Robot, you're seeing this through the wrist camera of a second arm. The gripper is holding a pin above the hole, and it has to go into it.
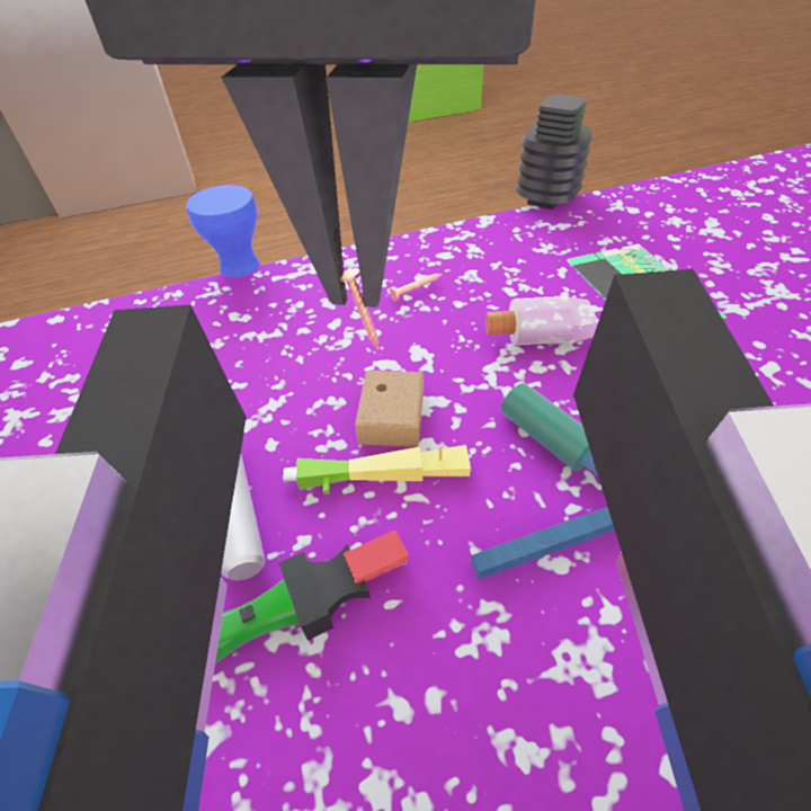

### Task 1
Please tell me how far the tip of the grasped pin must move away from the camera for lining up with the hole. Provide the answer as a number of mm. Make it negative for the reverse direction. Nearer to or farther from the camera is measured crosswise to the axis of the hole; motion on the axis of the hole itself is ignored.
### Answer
+0.1
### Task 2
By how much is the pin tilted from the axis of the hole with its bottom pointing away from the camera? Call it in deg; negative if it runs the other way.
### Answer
-11
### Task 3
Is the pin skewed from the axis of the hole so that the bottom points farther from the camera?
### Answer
no
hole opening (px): x=381, y=387
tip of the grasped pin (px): x=378, y=349
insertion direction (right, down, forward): [0.04, 0.68, 0.73]
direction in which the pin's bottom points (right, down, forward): [0.30, 0.76, 0.58]
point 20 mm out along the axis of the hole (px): x=378, y=356
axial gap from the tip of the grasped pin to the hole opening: 24.6 mm
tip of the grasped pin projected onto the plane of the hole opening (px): x=381, y=387
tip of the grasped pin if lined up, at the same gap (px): x=377, y=348
